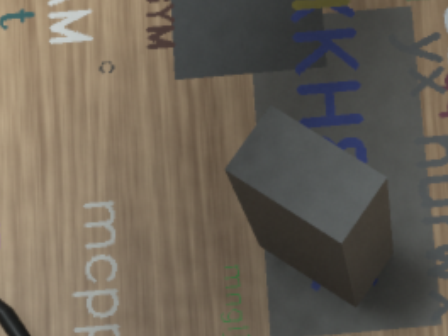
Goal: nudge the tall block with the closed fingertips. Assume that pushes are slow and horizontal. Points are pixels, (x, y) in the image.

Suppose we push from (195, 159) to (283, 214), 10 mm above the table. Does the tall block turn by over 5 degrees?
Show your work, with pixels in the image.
In the image, it goes mostly right.
The center of mass is at (317, 215). Projected to the push's height, it's at (324, 241).
The push's line passes through the center of mass.
Pushing right, through the center of mass, slides it with almost no turn.
Answer: No
